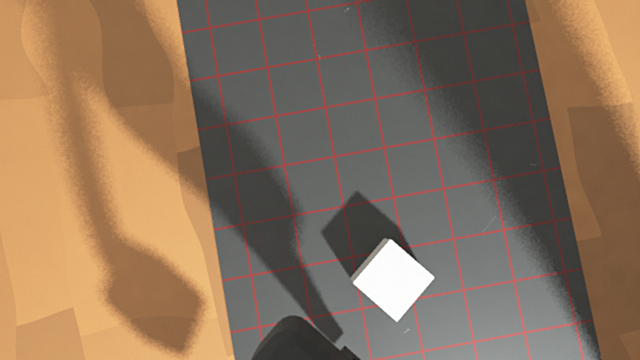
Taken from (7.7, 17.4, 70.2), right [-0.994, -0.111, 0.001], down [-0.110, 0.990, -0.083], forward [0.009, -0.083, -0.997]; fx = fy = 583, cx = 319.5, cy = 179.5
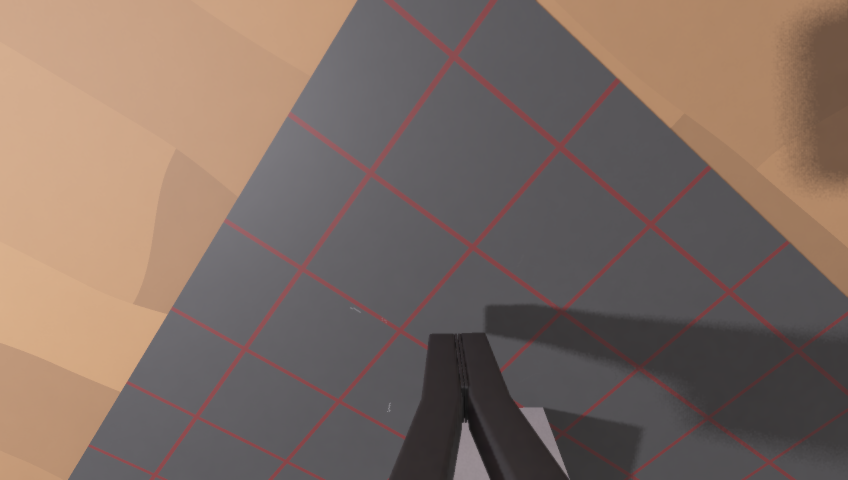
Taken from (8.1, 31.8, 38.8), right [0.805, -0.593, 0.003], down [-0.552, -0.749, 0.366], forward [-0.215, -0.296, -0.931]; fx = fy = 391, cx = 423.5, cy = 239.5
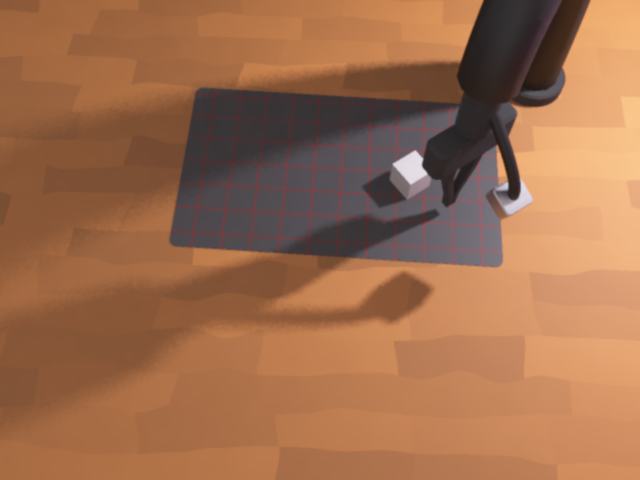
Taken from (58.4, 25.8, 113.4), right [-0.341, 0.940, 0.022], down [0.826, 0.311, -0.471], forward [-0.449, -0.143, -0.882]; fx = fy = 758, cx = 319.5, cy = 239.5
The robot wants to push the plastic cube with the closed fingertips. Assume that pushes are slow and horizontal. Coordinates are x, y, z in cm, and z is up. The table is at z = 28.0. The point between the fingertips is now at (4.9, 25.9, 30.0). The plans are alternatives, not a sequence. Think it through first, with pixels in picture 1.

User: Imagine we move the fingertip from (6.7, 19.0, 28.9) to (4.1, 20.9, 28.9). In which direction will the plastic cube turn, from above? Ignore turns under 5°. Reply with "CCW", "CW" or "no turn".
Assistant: Center of mass: (390, 277)
Path: (331, 252) to (366, 283)
Looking along the push, its line passes 1.4 cm right of the center of mass.
Pushing on the right turns it counterclockwise.
Answer: CCW

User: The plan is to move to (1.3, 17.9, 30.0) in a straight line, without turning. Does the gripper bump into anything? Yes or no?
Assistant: Path of the gripper's tip: (348, 358) to (411, 246)
Height above the table: 2.0 cm to 2.0 cm
After 3.7 cm, a finger hits the plastic cube at (383, 308).
Answer: Yes

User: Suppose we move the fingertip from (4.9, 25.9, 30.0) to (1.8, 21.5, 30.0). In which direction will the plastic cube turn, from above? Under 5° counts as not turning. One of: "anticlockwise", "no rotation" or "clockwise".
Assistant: Center of mass: (390, 277)
Path: (348, 358) to (400, 297)
Looking along the push, its line passes 1.3 cm right of the center of mass.
Pushing on the right turns it counterclockwise.
Answer: anticlockwise

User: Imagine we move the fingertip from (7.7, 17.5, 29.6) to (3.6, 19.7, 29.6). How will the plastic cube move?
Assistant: Center of mass: (390, 277)
Path: (319, 229) to (375, 268)
Looking along the push, its line passes 0.1 cm right of the center of mass.
That leaves almost no lever to turn it.
Answer: It slides along with almost no turn.

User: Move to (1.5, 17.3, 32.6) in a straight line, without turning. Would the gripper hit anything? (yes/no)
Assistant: Path of the gripper's tip: (348, 358) to (417, 237)
Height above the table: 2.0 cm to 4.6 cm
After 3.8 cm, a finger hits the plastic cube at (372, 299).
Answer: yes

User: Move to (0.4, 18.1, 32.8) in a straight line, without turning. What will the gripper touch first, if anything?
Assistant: Path of the gripper's tip: (348, 358) to (432, 252)
Height above the table: 2.0 cm to 4.8 cm
After 3.9 cm, a finger hits the plastic cube at (379, 304).
Answer: The plastic cube
